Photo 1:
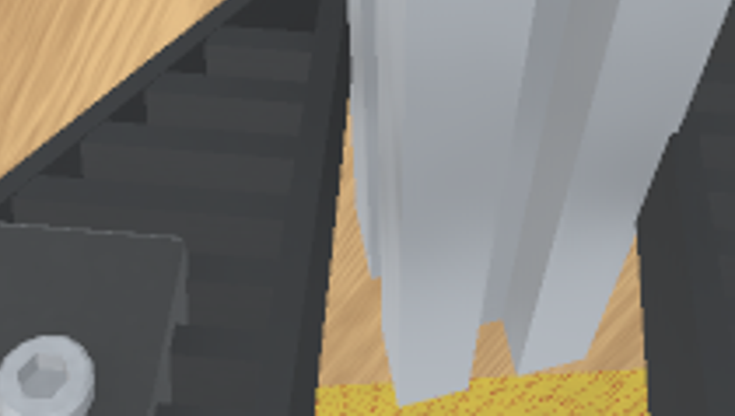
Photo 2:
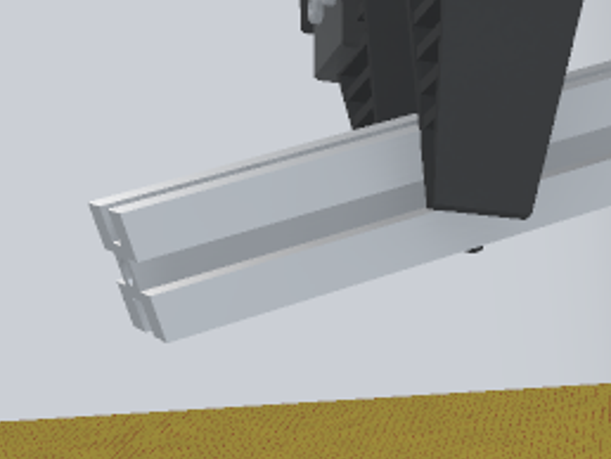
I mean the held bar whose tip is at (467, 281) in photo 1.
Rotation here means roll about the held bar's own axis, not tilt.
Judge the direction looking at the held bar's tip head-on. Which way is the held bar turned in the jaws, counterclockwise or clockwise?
Clockwise
